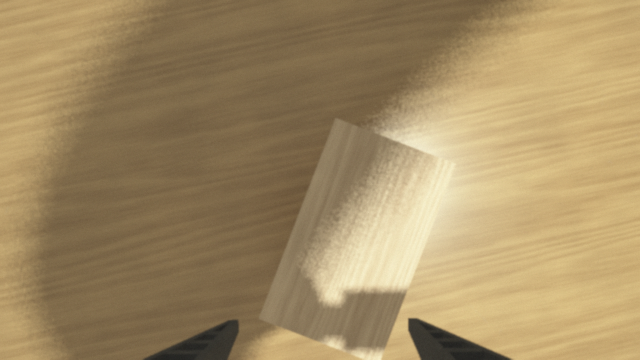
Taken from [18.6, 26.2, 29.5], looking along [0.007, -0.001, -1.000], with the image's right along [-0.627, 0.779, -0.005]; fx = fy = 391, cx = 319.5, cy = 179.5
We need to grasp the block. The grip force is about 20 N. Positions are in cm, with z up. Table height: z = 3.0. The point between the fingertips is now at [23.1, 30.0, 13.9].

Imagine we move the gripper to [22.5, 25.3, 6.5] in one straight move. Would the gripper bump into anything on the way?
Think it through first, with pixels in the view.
Path of the gripper's tip: [323, 325] to [268, 220]
Height above the table: 10.9 cm to 3.5 cm
After 3.1 cm, a finger hits the block at [379, 272].
Answer: Yes

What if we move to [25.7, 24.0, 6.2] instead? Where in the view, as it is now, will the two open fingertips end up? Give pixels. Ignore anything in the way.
[161, 248] and [275, 246]

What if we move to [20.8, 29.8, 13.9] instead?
[271, 278] and [441, 276]

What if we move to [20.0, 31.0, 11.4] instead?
[310, 268] and [456, 266]

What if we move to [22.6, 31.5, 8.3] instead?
[287, 297] and [412, 296]

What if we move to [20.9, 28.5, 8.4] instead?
[264, 238] and [389, 237]
